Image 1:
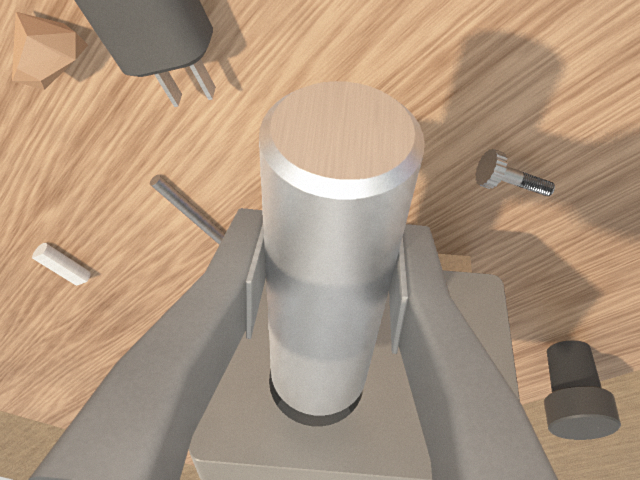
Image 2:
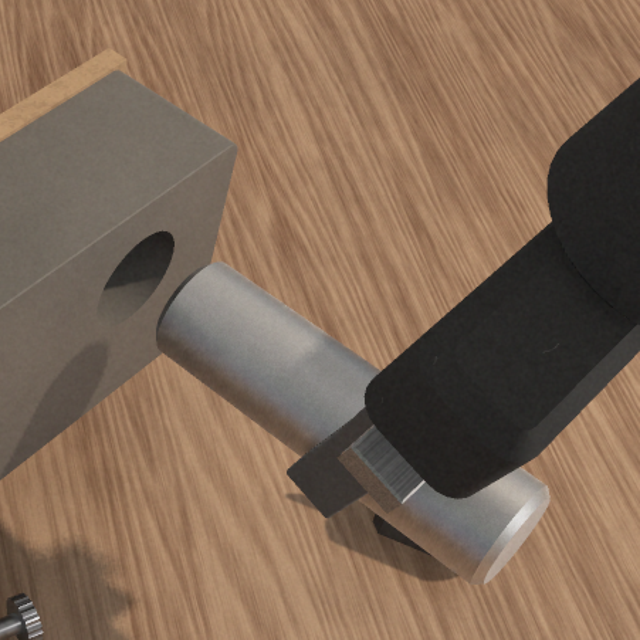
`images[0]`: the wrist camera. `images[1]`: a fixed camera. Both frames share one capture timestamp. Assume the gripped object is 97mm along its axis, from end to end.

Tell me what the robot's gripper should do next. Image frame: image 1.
Move the gripped object 5.0 mm farther from the camera. Then slide it straight in.
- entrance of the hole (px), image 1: [316, 379]
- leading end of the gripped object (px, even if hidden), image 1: [318, 371]
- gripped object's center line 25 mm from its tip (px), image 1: [322, 331]
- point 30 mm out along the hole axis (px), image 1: [320, 336]
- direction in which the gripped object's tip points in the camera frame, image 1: [-0.04, 0.60, 0.80]
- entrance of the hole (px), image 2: [136, 279]
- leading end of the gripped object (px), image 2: [187, 303]
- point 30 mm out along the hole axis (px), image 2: [223, 343]
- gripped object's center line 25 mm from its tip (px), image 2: [263, 358]
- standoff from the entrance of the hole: 17.1 mm
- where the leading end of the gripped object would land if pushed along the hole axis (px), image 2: [137, 267]
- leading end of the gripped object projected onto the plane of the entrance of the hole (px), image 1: [316, 394]
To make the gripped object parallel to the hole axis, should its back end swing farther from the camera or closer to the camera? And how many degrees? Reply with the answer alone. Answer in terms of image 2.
0 degrees
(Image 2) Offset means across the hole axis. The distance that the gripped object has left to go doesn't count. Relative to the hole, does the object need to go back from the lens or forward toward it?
Back from the lens, 4.1 mm.
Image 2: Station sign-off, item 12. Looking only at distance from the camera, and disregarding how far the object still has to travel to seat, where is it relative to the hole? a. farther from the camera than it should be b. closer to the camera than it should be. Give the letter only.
b
